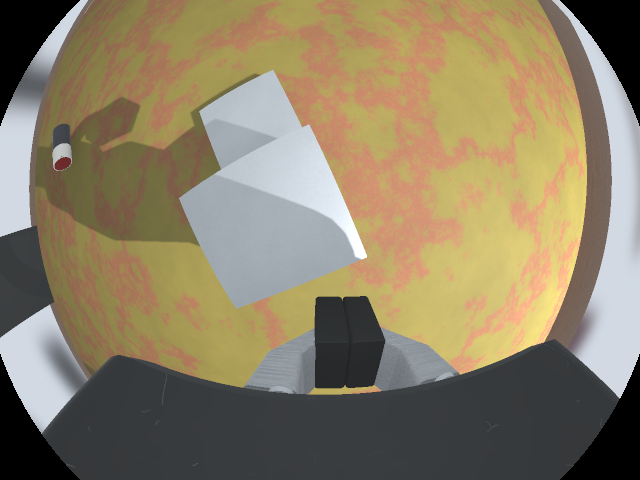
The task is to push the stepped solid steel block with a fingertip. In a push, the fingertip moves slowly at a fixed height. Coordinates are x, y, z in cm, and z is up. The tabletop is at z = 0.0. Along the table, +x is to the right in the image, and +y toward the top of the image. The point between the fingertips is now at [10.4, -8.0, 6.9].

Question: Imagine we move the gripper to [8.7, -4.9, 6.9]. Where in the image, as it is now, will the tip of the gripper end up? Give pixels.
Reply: [302, 254]

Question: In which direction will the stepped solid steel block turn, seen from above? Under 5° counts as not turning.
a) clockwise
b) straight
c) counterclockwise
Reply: b

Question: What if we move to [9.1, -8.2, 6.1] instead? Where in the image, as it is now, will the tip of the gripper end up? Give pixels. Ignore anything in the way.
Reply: [312, 313]

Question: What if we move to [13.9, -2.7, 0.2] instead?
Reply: [383, 196]
